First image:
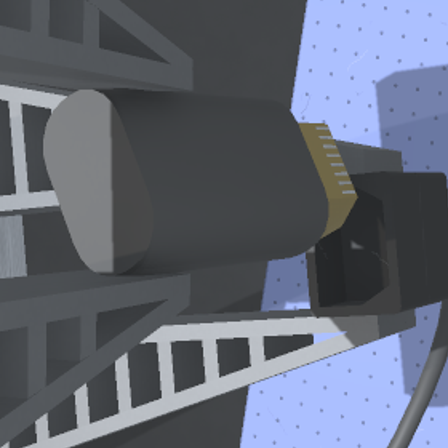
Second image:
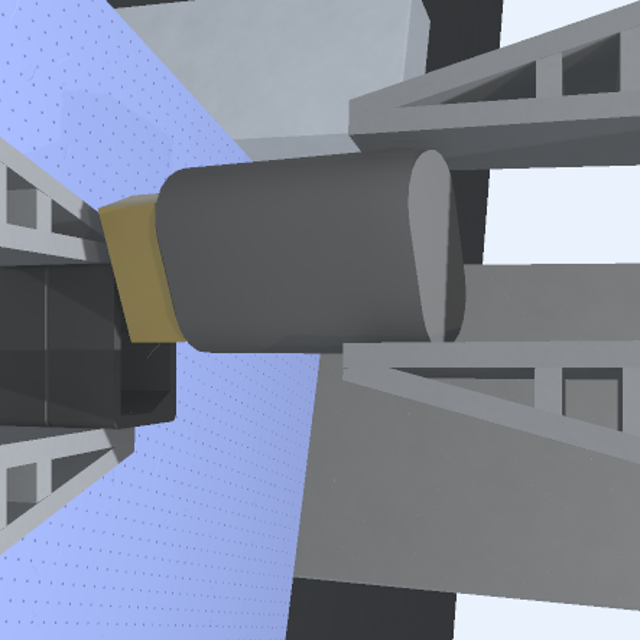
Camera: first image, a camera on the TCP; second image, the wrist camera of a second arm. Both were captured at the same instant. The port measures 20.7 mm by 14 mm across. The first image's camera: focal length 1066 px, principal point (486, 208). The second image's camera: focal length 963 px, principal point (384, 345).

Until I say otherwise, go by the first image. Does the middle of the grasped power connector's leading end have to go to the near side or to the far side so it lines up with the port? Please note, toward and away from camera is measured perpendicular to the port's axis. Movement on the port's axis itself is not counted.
Near side

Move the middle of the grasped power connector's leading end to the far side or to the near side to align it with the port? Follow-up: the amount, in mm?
5 mm to the near side

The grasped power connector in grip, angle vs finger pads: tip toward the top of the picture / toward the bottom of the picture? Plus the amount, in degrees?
1.7° up

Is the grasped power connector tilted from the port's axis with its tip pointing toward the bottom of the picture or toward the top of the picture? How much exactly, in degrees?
0.4° up

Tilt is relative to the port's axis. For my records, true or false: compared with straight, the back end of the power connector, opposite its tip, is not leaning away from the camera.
False

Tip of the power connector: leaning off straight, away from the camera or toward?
Toward

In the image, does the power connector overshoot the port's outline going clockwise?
No.

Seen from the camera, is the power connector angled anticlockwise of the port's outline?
Yes

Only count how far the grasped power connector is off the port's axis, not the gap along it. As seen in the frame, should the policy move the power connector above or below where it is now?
Below

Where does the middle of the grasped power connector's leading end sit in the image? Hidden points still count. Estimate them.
(315, 177)

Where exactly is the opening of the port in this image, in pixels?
(349, 245)

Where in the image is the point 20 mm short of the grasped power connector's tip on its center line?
(236, 179)

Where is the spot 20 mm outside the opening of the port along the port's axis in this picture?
(288, 253)

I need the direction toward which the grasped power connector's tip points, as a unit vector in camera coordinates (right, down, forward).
[0.48, -0.04, 0.88]

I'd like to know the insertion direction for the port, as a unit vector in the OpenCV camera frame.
[0.36, -0.03, 0.93]

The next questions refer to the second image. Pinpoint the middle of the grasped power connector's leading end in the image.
(142, 263)

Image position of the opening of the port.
(146, 345)

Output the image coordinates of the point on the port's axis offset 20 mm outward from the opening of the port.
(266, 345)

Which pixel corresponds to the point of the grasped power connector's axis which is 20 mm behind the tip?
(256, 258)

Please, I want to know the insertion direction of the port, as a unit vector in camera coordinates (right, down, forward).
[-0.95, 0.00, 0.30]

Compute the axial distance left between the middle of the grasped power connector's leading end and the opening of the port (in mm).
2

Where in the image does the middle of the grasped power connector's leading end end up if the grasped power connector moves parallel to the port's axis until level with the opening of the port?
(130, 263)

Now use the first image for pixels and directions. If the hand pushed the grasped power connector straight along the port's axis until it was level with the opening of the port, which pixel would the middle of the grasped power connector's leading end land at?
(321, 177)

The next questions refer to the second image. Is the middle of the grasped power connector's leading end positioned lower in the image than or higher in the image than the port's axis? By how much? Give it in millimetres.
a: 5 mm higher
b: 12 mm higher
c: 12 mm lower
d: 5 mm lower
b

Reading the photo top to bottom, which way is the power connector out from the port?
Toward the top
